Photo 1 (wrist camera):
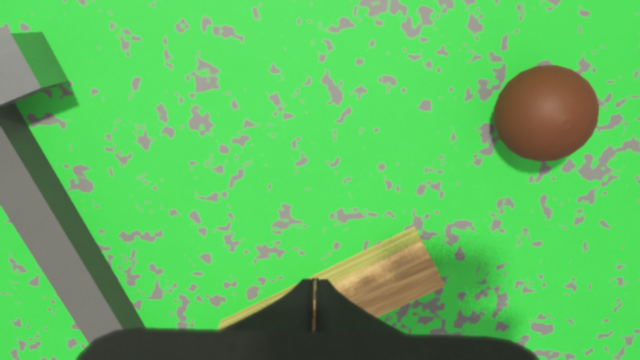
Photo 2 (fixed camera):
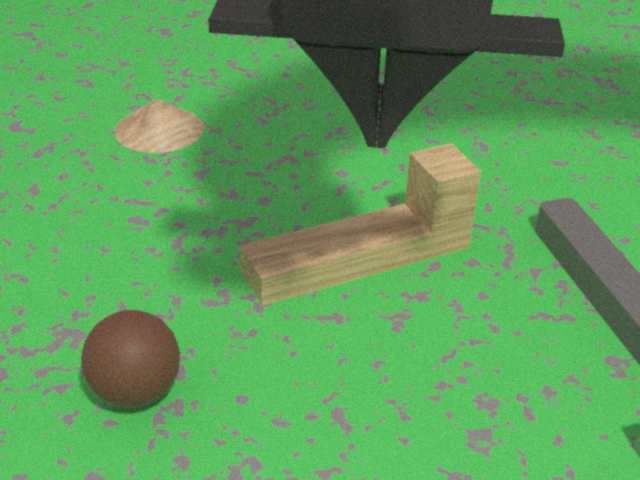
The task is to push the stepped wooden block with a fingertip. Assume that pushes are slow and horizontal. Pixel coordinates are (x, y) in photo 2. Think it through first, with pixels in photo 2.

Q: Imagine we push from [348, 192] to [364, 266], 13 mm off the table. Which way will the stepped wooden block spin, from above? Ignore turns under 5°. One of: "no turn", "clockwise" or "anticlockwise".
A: Center of mass: [381, 229]
Looking along the push, its line passes 13 mm right of the center of mass.
Pushing on the right turns it counterclockwise.
Answer: anticlockwise
